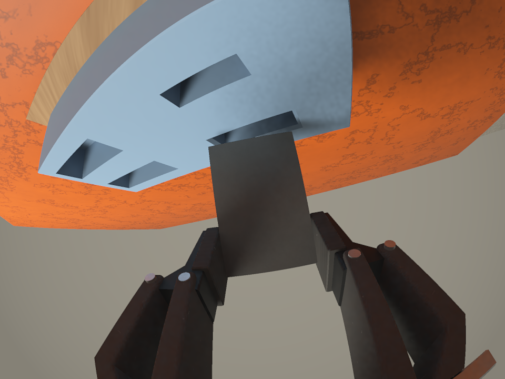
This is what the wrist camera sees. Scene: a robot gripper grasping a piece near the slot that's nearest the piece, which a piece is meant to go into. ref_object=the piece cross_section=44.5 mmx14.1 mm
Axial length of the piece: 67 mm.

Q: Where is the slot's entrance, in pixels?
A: [255, 132]
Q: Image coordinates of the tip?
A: [250, 143]
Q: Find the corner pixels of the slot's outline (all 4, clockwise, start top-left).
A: [210, 140], [292, 112], [299, 126], [225, 149]
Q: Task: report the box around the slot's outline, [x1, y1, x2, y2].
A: [210, 112, 299, 149]
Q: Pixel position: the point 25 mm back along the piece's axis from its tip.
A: [258, 187]
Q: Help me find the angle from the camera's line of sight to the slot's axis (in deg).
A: 62.5 degrees
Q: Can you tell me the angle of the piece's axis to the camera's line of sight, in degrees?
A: 67.6 degrees
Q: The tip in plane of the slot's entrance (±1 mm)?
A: No
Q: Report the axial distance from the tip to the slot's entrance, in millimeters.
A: 6.9 mm
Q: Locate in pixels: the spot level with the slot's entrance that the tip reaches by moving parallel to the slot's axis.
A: [249, 132]
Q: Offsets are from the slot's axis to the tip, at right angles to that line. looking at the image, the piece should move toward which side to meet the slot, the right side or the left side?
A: the right side
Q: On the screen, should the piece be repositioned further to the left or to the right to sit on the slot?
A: It should be repositioned further to the right.
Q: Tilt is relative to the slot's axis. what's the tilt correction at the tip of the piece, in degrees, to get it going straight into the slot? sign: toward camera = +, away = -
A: -2.5°
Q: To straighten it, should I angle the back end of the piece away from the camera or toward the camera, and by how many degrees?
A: Toward the camera, 2.5 degrees
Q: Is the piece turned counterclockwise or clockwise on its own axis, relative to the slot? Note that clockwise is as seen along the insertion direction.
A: Clockwise
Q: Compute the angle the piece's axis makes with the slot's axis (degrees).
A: 2.6 degrees
